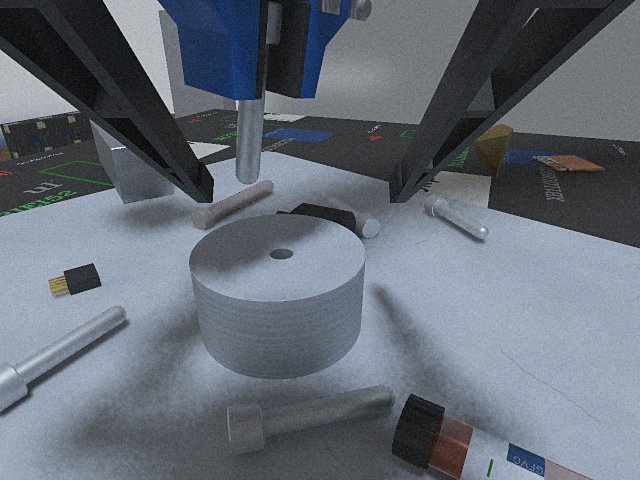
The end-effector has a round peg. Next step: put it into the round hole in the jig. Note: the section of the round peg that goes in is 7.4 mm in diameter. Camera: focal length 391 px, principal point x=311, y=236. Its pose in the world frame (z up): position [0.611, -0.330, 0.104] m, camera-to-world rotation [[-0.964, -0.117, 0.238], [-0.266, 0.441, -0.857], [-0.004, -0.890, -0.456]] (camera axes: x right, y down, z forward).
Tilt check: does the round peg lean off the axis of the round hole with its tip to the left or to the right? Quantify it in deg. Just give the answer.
7.8° left

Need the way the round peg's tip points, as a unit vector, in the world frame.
[0.13, 0.04, -0.99]

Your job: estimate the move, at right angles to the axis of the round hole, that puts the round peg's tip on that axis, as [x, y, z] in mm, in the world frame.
[-6.4, -11.2, 0.0]

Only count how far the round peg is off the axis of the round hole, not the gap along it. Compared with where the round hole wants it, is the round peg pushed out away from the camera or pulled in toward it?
Pulled in

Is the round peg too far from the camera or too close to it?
Too close to the camera, by 7.8 mm.

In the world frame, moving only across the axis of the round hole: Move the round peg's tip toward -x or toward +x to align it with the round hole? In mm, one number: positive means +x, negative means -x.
-6.4
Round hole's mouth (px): x=281, y=253
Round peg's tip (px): x=246, y=183
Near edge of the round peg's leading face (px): x=246, y=185
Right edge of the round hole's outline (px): x=293, y=252
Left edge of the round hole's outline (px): x=270, y=253
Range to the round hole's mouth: 14.5 cm
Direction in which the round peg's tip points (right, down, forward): [-0.13, 0.88, 0.45]
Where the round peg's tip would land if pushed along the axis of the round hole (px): x=253, y=266
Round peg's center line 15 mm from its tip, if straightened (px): x=242, y=135
